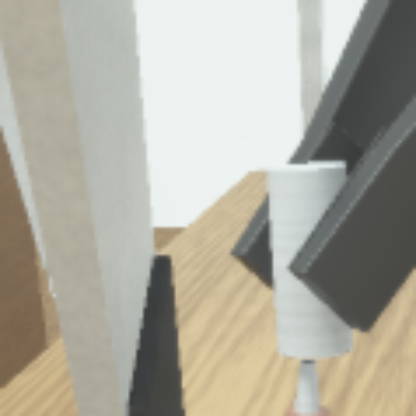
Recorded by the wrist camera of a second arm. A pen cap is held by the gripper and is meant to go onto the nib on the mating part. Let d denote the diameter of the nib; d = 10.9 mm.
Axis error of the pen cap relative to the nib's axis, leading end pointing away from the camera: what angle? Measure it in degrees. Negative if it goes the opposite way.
-1

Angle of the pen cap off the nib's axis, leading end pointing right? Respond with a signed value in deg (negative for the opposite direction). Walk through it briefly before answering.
Leading end at (315, 350)
30 mm back along its center line: (308, 202)
If it were straight, that would be at (317, 202)
The difference has a component of 9.1 px left
At about 5.02 px/mm, that's 9.1 / 5.02 = 1.8 mm
Its tail end leans asin(1.8 / 30) = 3° that way, so its leading end points right
Final answer: +3

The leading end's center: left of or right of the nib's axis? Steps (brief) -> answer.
Leading end at (315, 350), nib at (308, 361)
Gap along the axis ≈ 2.0 mm
Pushed straight on, it lands at (315, 360)
Its miss has a component of 7.6 px right
Scale that way ≈ 4.81 px/mm
Offset = 7.6 / 4.81 = 1.6 mm
Final answer: Right
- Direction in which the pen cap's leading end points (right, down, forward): [0.05, 0.94, 0.34]
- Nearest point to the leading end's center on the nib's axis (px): (308, 351)
